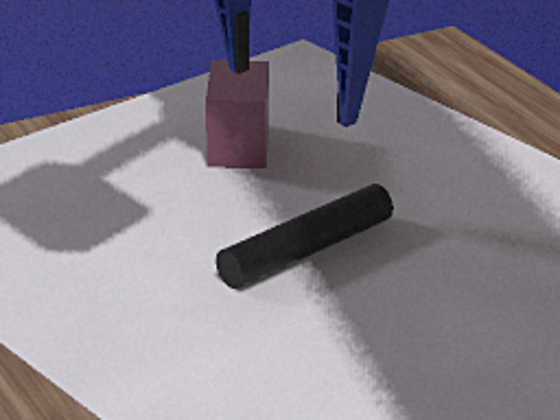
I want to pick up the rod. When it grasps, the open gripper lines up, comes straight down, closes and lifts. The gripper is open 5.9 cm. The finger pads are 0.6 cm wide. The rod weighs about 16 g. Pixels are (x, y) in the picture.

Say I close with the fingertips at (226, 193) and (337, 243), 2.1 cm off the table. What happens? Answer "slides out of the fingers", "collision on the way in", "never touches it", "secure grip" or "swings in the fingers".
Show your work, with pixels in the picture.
Way in: clear.
Between the pads: nothing. They close 0.5 cm short of it.
Answer: never touches it
